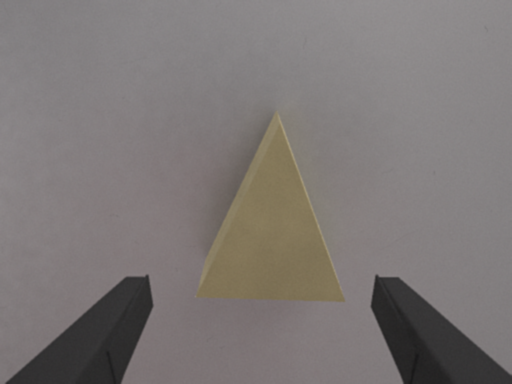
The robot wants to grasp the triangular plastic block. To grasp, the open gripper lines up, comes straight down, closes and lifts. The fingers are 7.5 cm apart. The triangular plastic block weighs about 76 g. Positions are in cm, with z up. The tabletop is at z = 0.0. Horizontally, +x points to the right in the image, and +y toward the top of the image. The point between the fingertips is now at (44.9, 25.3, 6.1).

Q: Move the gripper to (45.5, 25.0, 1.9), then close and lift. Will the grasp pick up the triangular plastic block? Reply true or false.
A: true

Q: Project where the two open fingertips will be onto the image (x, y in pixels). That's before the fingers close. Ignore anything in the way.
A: (192, 235) and (356, 234)
